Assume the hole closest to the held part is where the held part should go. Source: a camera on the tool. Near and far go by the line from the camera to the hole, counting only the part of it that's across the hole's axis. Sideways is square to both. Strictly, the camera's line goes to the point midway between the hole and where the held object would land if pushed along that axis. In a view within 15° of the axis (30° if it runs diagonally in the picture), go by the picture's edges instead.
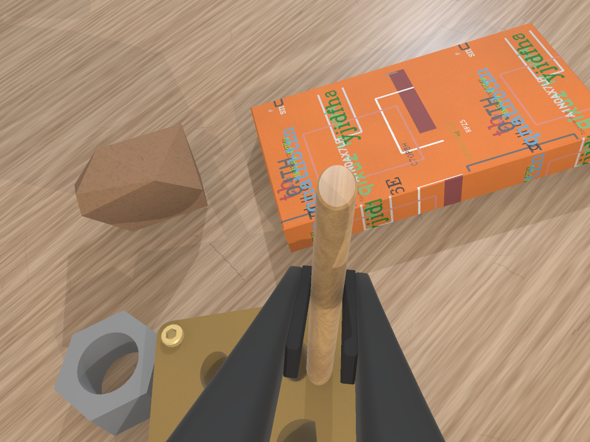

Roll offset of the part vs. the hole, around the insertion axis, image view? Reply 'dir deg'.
cw 10

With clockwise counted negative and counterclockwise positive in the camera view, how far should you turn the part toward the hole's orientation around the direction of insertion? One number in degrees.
+10°

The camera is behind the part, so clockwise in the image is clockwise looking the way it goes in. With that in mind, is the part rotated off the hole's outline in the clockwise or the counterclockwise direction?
It's rotated off in the clockwise direction.

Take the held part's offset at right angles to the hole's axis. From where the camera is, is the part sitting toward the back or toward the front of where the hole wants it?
front

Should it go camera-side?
No.

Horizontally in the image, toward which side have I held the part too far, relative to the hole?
The right.

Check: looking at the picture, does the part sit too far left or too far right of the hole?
Too far right

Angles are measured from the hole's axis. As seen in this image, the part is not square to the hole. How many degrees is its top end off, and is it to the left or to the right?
12 degrees, to the right

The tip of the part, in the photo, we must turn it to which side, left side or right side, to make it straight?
right

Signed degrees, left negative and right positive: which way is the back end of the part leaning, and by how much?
+12°
